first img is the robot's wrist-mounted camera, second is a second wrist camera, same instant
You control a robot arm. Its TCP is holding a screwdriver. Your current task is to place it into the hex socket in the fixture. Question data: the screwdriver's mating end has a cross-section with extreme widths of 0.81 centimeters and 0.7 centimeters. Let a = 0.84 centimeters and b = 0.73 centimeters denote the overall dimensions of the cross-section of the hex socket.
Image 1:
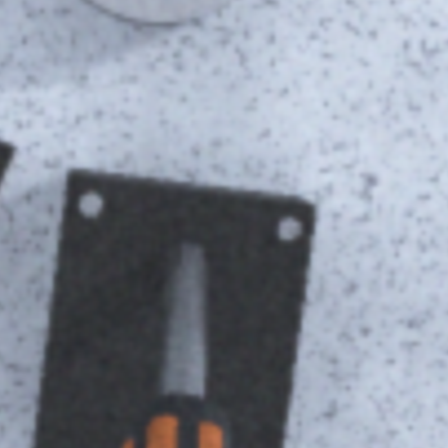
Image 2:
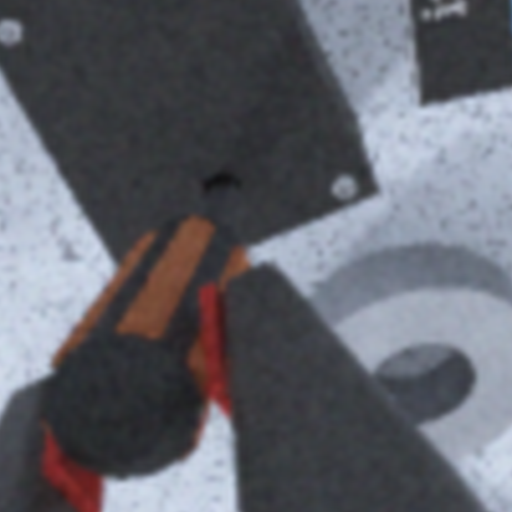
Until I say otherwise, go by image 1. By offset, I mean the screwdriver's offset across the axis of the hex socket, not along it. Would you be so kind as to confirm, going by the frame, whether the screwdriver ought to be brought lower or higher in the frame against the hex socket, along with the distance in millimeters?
Lower, 2 mm
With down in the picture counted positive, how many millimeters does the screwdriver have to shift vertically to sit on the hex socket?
2 mm
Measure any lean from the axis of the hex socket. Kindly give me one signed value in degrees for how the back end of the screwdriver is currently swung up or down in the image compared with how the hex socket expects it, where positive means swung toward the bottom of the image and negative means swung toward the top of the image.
+24°
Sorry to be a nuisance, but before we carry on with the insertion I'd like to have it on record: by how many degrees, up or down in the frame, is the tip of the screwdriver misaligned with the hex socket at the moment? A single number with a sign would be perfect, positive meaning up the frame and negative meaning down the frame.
+24°
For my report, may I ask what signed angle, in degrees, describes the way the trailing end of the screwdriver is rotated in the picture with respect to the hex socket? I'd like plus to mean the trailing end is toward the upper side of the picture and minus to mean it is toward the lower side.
-24°
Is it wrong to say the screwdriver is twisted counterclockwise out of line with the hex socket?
Yes
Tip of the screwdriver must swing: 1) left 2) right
1
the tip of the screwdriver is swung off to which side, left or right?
right
